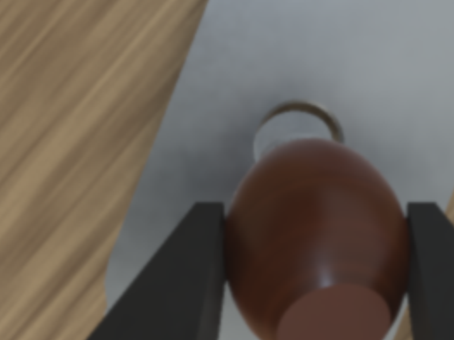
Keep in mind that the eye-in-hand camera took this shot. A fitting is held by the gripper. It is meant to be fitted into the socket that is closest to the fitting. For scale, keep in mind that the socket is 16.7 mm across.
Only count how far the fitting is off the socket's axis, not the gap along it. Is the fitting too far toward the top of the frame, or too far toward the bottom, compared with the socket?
Too far toward the top
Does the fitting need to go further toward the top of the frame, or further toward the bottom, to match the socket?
Further toward the bottom
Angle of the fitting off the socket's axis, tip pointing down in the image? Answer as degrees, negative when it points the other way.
-27
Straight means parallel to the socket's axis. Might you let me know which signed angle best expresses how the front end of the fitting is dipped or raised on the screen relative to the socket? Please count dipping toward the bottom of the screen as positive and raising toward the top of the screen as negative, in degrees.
-27°
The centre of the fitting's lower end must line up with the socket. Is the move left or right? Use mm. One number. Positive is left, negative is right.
-2
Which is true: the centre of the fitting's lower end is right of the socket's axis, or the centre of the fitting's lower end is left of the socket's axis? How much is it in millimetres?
Left, 2 mm
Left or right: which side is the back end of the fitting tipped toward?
Right
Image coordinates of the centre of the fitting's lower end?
[292, 142]
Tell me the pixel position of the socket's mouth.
[299, 143]
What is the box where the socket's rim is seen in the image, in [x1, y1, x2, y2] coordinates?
[258, 102, 340, 184]
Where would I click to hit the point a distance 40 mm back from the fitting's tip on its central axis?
[324, 289]
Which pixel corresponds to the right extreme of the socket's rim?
[340, 143]
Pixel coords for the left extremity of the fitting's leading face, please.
[255, 144]
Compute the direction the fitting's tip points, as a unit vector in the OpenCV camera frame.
[-0.15, -0.53, 0.84]
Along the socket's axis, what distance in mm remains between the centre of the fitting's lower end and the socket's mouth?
Hard to tell from nearly end-on: about 4 to 24 mm. A look from the side would settle it.
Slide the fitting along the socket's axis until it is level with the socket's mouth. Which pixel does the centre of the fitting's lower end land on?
[289, 136]
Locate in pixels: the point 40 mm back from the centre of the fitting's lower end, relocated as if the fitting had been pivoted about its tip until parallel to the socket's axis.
[309, 181]
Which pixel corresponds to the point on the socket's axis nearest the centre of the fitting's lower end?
[303, 150]
